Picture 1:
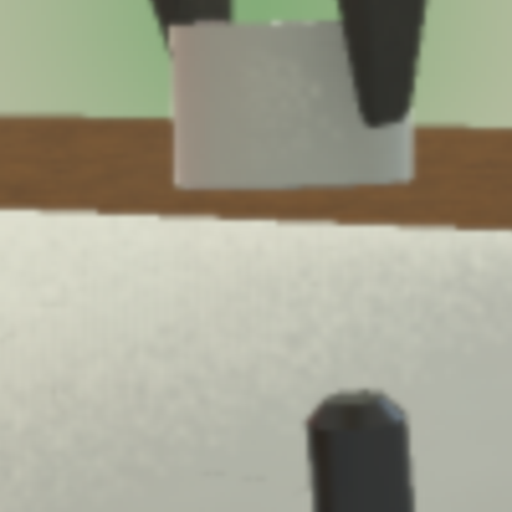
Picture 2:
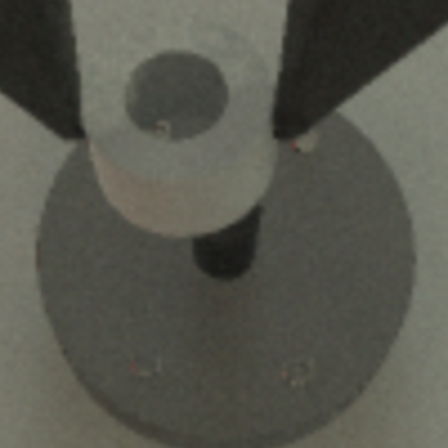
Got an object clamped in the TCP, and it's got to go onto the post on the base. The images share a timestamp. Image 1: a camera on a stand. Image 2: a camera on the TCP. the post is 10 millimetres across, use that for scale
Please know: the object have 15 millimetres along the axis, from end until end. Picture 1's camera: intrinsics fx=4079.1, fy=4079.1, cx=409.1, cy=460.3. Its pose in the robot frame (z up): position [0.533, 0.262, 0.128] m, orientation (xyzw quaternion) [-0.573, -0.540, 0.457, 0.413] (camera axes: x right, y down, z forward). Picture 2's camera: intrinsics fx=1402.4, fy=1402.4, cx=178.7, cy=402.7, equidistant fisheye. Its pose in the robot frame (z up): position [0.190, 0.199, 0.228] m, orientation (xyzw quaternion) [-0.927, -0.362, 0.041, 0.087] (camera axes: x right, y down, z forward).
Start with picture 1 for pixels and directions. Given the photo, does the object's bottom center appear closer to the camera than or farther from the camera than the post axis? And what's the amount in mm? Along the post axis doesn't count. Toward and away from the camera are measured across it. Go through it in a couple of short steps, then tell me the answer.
Picture 1: bottom at (294, 183), post at (354, 397)
Picture 2: bottom at (185, 156), post at (226, 206)
Let g be the gap along the axis, d the offset away from picture 1's camera, and s the offset to the right in picture 1
s ≈ -4.0 mm
In picture 1 it looks 21.1 mm out along the axis: 0.97 g + 0.22 d = 21.1
In picture 2 it looks -5.7 mm across the axis (right is positive): -0.8 d + 0.6 s = -5.7
Solving: g = 20.8 mm, d = 4.1 mm
=> 4.1 mm farther
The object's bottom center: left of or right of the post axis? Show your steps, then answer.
Bottom at (294, 183), post at (354, 397)
Gap along the axis ≈ 20.7 mm
Pushed straight on, it lands at (312, 391)
Its miss has a component of 41.3 px left
Scale that way ≈ 10.3 px/mm
Offset = 41.3 / 10.3 = 4.0 mm
=> Left
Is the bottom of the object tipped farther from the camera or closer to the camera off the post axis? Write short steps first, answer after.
If it were straight, the object would be seen about 80° from end-on
It's seen about 87° from end-on
Its top leans 87 - 80 = 7° farther from the camera, so its bottom points closer to the camera
=> Closer
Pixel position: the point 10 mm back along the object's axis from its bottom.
(290, 78)
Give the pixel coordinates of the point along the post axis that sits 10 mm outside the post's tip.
(345, 296)
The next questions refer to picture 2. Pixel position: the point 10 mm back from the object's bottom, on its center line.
(179, 117)
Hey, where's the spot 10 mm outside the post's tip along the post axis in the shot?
(228, 182)
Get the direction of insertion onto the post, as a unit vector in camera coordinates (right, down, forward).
[0.01, 0.19, 0.98]
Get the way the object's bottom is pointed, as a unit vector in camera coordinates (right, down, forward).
[0.08, 0.31, 0.95]
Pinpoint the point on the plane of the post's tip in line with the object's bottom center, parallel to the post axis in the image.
(186, 209)
